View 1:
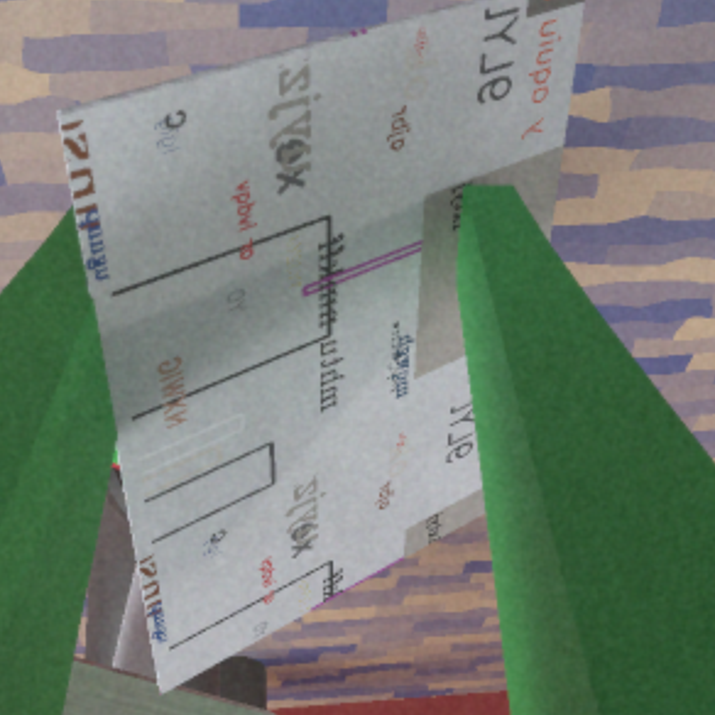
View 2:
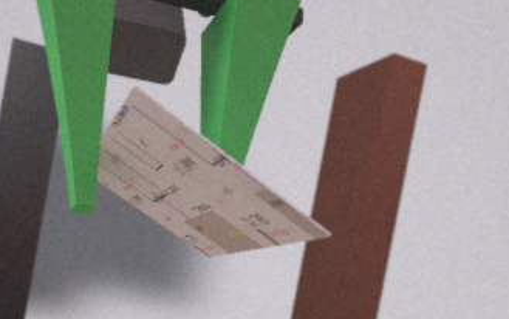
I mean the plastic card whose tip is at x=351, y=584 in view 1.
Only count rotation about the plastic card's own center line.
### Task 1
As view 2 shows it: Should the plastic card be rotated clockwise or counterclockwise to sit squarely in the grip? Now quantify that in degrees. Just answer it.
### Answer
28° counterclockwise
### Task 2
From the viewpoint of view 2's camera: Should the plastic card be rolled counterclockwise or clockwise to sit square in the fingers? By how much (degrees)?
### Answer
28° counterclockwise
